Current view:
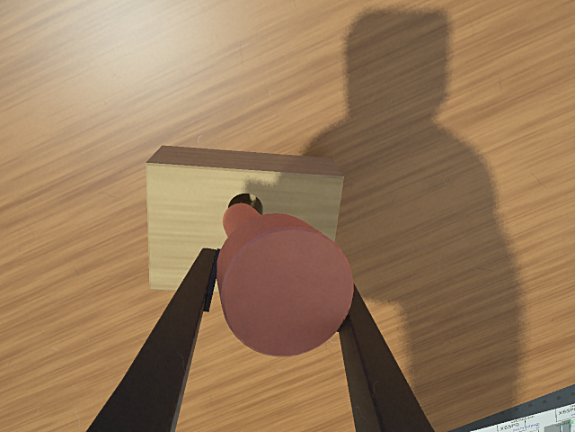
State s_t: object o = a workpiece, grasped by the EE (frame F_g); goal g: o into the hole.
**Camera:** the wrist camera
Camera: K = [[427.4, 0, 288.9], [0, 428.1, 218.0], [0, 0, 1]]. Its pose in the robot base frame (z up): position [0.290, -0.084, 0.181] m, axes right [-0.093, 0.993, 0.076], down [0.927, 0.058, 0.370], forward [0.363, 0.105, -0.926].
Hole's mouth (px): [245, 209]
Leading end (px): [240, 221]
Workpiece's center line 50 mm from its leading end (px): [264, 256]
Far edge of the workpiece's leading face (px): [240, 239]
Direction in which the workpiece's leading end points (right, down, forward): [-0.22, -0.16, 0.96]
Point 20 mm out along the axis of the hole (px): [244, 231]
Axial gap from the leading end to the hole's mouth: 12 mm
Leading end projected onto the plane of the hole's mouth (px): [241, 209]

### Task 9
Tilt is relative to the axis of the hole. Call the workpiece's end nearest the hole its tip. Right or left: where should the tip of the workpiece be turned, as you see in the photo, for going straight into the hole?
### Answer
right

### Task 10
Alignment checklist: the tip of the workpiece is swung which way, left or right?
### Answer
left

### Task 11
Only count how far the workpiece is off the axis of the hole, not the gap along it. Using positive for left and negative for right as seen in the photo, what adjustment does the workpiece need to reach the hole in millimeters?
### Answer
-1 mm

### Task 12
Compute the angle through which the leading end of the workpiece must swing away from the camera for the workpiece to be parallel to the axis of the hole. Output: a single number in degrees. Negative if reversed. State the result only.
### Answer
-13

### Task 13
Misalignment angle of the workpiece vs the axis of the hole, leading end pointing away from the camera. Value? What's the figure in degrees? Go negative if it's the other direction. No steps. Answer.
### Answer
13

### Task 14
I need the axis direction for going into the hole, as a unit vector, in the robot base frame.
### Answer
[0.00, 0.00, -1.00]

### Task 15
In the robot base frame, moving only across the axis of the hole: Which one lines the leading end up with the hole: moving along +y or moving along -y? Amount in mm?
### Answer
+y, 1 mm

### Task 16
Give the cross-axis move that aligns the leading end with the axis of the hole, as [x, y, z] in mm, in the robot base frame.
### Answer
[0.1, 1.4, 0.0]
